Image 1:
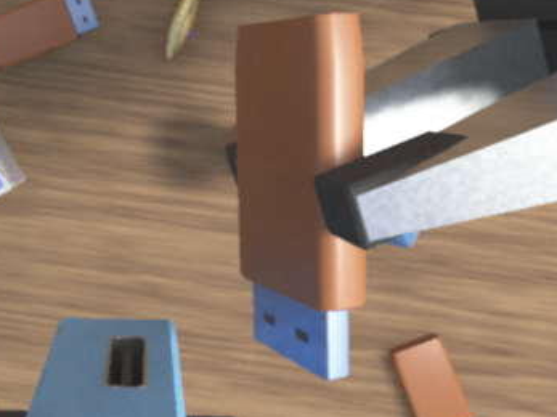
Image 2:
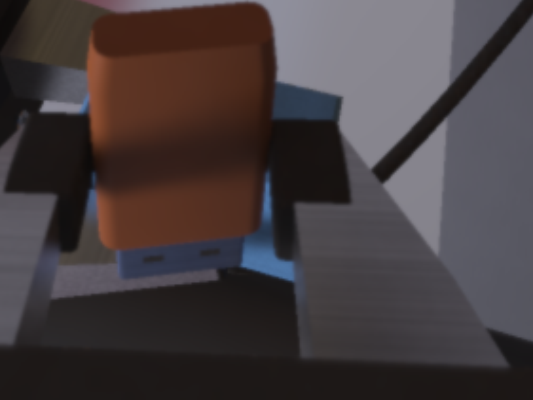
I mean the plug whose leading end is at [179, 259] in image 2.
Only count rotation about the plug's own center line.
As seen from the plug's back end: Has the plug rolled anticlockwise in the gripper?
Yes

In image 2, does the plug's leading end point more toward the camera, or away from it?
Away

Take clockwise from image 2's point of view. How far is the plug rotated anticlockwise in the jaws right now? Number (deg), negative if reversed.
10
